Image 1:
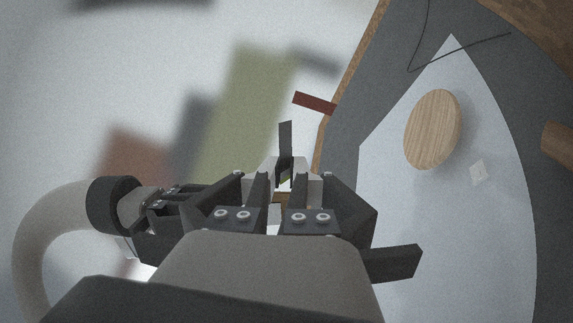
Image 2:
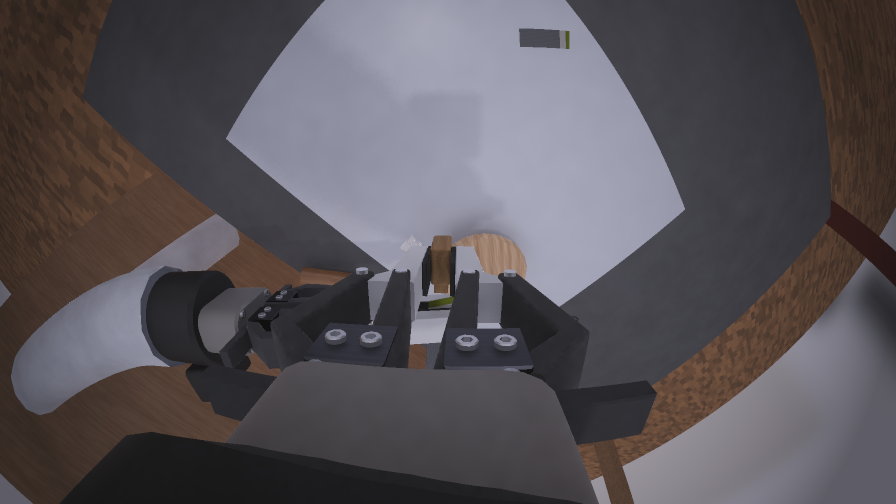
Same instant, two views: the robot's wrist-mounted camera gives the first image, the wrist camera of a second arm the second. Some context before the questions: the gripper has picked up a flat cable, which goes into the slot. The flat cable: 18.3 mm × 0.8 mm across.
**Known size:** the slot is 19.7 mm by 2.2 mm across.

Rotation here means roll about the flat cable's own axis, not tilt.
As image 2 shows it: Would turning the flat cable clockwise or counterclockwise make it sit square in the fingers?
clockwise

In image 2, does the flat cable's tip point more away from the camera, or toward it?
toward
